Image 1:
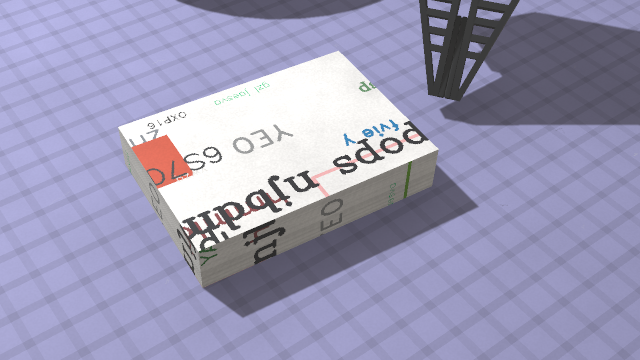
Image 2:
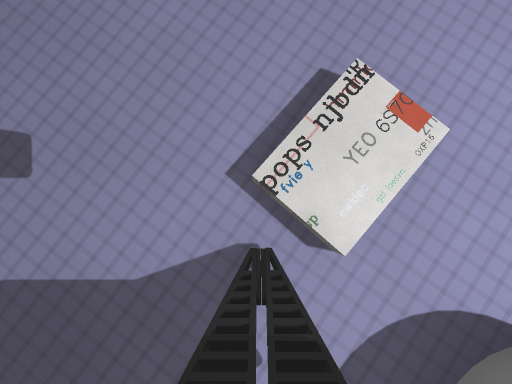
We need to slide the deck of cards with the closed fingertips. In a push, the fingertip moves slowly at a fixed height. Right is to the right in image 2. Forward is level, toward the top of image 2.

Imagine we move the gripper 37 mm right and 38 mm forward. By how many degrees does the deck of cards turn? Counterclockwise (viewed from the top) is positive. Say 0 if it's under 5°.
0
